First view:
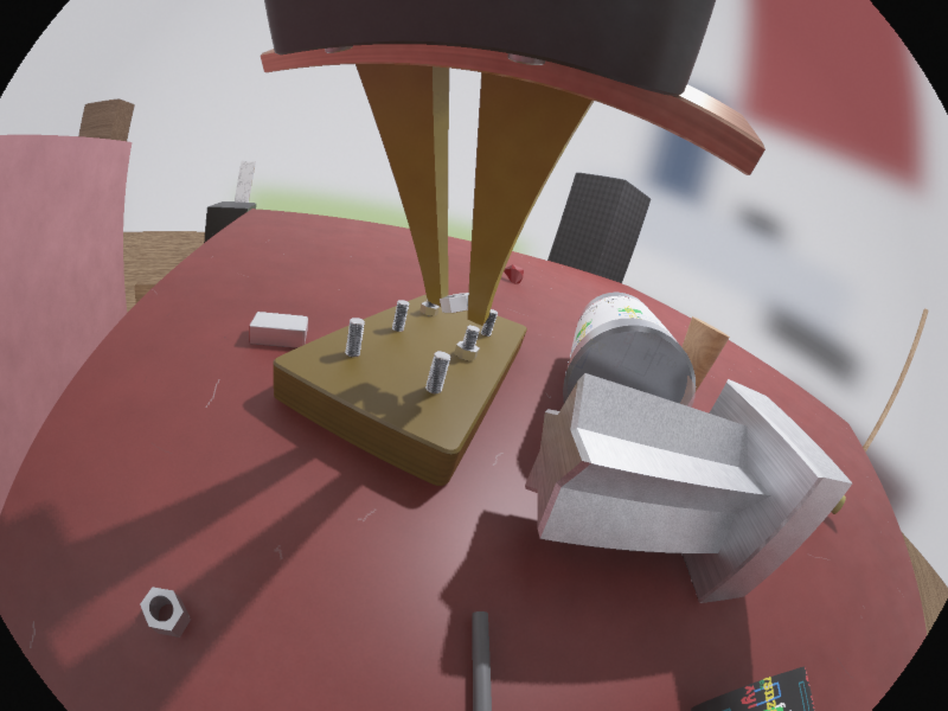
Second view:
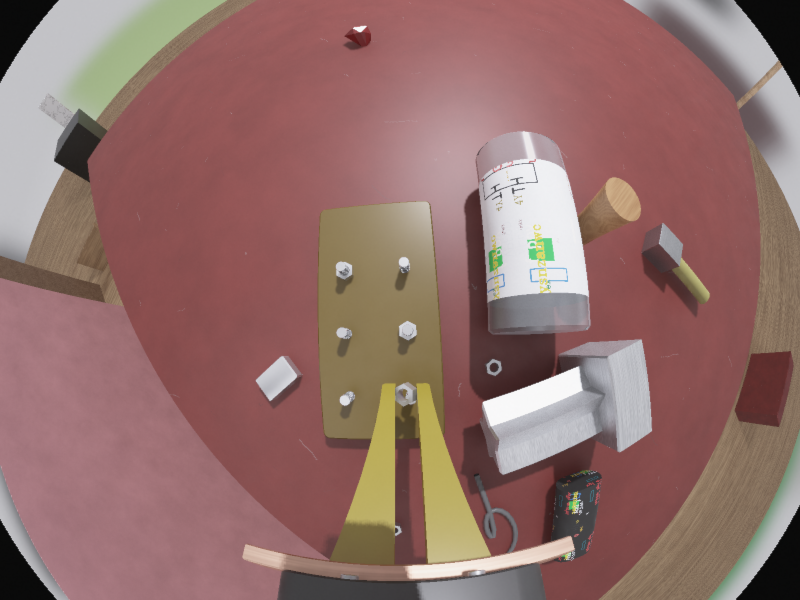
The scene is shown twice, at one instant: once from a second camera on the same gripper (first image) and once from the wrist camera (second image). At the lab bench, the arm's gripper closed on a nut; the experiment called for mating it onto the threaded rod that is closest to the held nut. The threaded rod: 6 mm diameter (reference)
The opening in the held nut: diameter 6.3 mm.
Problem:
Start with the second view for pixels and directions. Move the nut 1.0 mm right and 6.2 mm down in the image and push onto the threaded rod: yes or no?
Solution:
No. Swing the nut's back end 26° right, pivoting on its leading end. Then make that move, and push it straight on.
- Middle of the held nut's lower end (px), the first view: (458, 310)
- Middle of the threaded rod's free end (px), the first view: (442, 355)
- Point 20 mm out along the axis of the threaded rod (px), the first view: (457, 301)
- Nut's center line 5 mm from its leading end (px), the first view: (455, 296)
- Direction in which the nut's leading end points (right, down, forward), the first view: [0.16, 0.94, 0.30]
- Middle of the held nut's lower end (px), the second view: (408, 393)
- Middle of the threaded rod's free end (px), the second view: (410, 399)
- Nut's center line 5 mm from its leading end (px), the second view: (403, 395)
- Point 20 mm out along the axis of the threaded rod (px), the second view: (410, 407)
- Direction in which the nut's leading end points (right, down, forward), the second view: [0.50, 0.10, 0.86]
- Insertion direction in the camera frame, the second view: [0.06, 0.15, 0.99]
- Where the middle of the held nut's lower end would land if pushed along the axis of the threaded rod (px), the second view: (408, 388)
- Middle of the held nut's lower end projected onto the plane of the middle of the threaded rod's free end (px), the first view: (447, 349)
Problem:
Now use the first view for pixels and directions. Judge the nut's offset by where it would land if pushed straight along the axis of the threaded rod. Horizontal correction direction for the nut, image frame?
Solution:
left
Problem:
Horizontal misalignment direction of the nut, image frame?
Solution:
right
